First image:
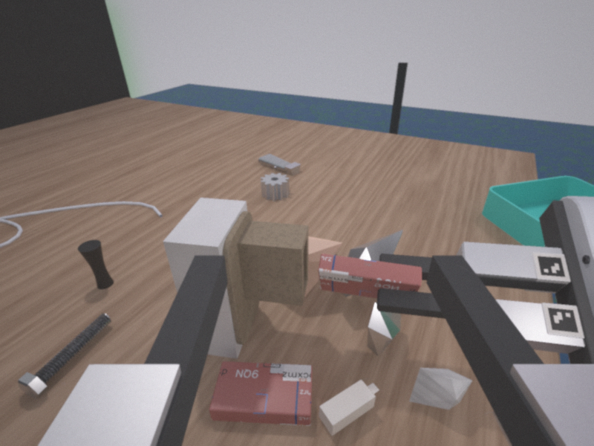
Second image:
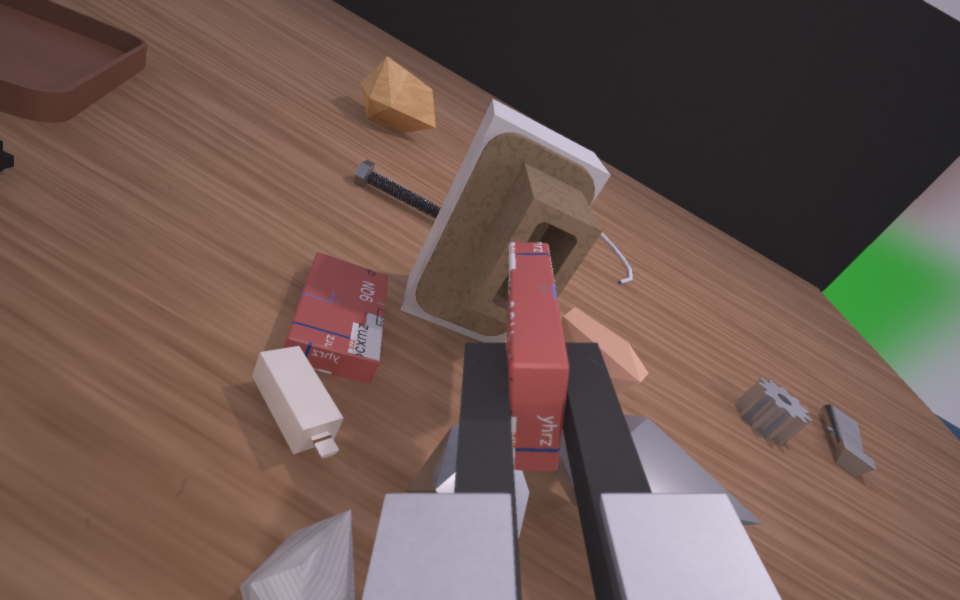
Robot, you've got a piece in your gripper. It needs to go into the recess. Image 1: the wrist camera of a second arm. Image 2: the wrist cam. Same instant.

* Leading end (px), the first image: (320, 272)
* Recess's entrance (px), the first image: (305, 266)
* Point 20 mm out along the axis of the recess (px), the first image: (335, 269)
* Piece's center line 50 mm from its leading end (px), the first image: (399, 284)
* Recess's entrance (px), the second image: (533, 272)
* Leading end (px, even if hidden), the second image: (526, 287)
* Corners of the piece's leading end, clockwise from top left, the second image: (511, 243), (546, 243), (540, 327), (509, 326)
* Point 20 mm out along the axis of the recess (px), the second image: (539, 302)
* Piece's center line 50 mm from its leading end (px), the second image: (533, 391)
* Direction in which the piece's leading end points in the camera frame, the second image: [0.03, -0.52, 0.85]
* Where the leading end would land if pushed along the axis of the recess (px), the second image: (524, 272)
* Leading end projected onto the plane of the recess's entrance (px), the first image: (304, 270)
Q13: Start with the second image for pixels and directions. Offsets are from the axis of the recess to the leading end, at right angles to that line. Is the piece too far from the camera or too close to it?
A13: Too close to the camera, by 1 mm.
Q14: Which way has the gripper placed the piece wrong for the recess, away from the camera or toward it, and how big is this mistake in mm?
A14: Toward the camera, 1 mm.
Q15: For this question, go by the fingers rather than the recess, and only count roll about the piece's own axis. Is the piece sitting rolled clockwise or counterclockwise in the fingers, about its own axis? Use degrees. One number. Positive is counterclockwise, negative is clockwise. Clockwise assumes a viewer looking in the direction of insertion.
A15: 0
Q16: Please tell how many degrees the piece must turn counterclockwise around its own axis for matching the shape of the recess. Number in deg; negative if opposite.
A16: -27
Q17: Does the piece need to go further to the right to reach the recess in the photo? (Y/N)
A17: Y
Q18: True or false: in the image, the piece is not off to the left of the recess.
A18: False
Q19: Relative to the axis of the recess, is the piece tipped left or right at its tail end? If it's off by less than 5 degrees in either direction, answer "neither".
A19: neither
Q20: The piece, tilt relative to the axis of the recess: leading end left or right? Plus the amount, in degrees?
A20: Right, 3 degrees
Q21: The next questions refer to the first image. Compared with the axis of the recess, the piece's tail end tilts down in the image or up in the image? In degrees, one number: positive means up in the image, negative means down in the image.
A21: -2
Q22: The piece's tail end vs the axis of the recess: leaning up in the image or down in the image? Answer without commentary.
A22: Down
